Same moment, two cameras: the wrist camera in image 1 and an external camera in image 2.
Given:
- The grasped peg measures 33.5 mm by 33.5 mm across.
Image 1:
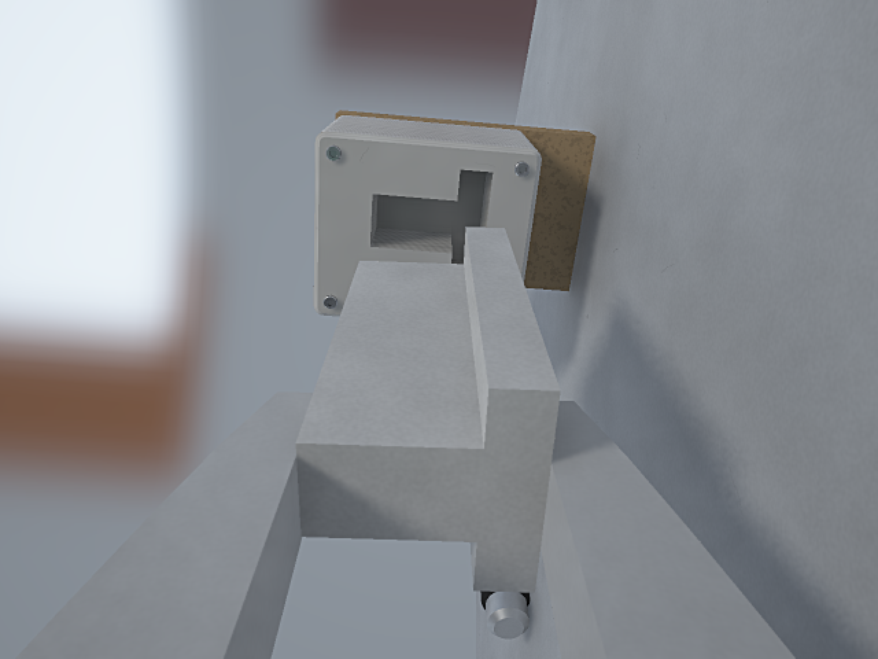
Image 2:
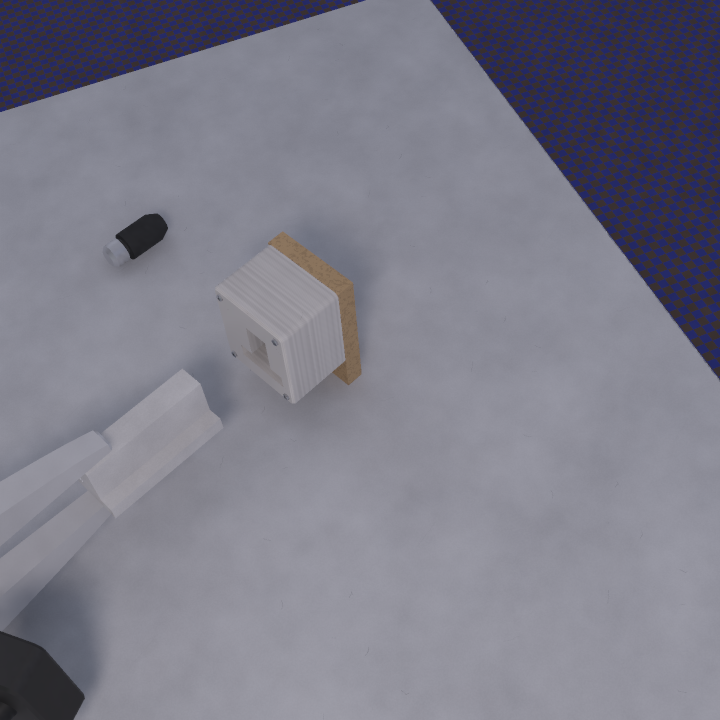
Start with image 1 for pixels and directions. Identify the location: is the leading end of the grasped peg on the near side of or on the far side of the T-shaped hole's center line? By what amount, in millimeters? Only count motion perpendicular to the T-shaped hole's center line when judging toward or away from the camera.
Far side, 5.6 mm
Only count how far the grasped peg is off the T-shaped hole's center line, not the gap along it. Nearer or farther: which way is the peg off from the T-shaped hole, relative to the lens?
Farther
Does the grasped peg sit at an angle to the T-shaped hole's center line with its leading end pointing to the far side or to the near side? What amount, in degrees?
0°
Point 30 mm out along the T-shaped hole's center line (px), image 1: (427, 257)
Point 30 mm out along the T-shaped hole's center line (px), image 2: (219, 386)
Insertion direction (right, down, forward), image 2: [0.70, -0.60, 0.38]
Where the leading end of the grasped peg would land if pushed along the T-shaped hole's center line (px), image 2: (252, 349)
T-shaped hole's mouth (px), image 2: (259, 353)
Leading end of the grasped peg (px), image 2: (197, 394)
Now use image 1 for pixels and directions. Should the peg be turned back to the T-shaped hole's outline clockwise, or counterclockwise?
clockwise
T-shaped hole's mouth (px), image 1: (428, 225)
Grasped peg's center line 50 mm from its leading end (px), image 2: (126, 452)
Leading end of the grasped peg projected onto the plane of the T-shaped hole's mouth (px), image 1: (431, 244)
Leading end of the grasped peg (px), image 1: (429, 293)
